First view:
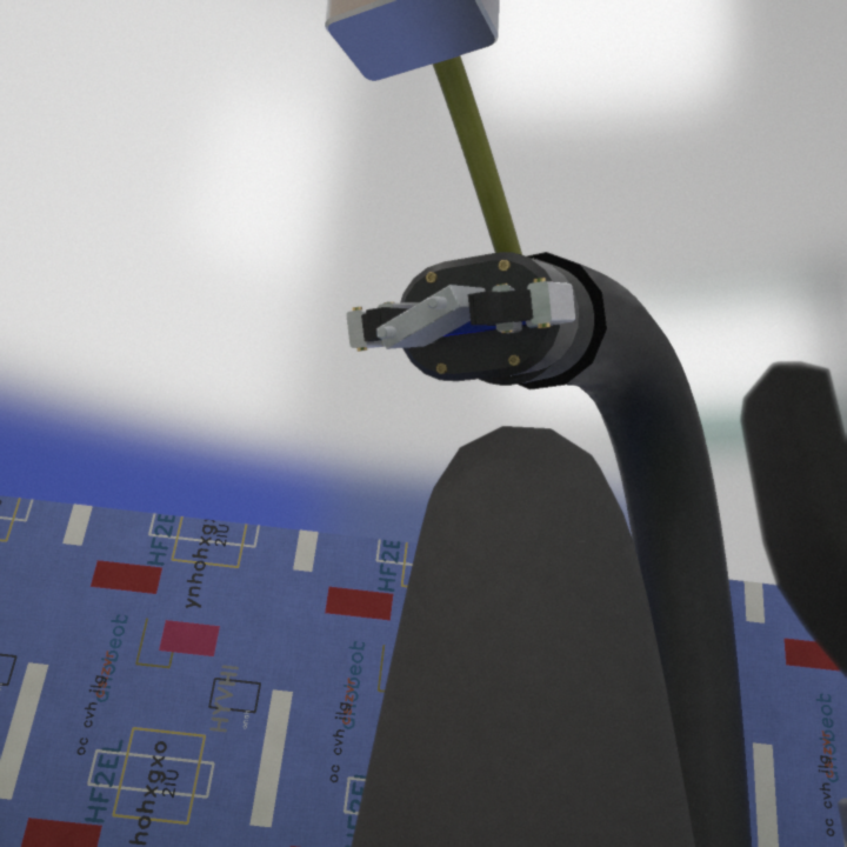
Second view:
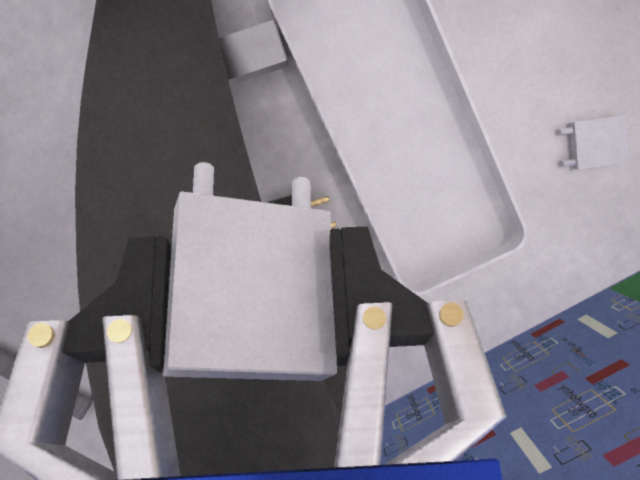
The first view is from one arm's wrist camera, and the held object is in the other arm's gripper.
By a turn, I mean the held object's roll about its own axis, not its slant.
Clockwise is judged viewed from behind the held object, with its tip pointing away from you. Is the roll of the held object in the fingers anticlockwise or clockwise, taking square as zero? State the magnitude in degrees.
Clockwise, 20.4°
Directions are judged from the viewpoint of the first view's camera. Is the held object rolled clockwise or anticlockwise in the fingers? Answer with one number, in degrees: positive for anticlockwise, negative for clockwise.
20.4
